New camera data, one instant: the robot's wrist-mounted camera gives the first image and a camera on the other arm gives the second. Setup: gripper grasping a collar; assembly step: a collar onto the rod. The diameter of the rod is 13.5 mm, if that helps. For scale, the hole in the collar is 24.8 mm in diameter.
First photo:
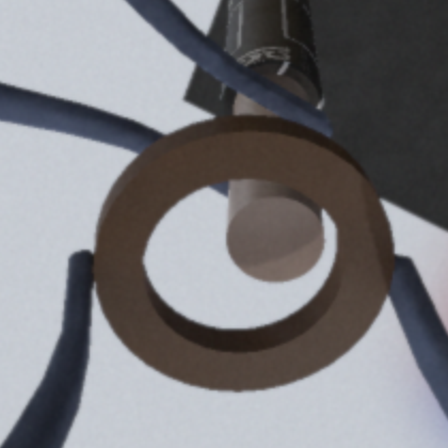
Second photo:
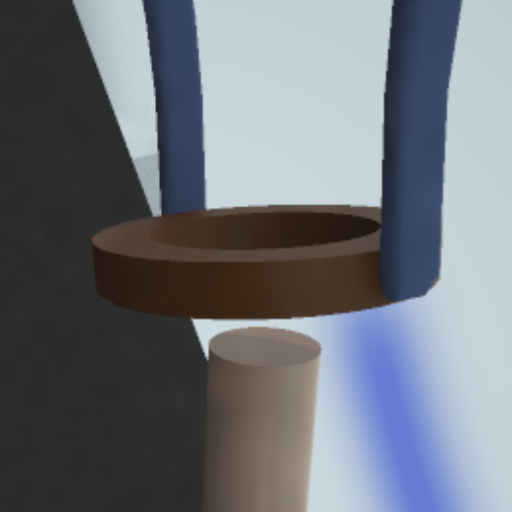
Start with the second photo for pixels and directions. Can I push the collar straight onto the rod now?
No. Swing the collar's rear end 4° to the right and 5° nearer to the camera, pivoting on its leading end. Shift the collar 6.6 mm further from the camera. Then push it straight on.
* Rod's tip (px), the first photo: (275, 240)
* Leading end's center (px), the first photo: (239, 247)
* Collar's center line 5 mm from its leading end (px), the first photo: (243, 267)
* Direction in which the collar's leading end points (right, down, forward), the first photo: [0.00, -0.43, 0.90]
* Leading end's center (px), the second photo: (263, 279)
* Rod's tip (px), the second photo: (264, 346)
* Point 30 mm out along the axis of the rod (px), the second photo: (280, 83)
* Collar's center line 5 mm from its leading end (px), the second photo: (263, 233)
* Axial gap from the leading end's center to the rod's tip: 10.3 mm
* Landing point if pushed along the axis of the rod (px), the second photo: (258, 366)
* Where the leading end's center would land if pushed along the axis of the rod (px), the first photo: (240, 210)
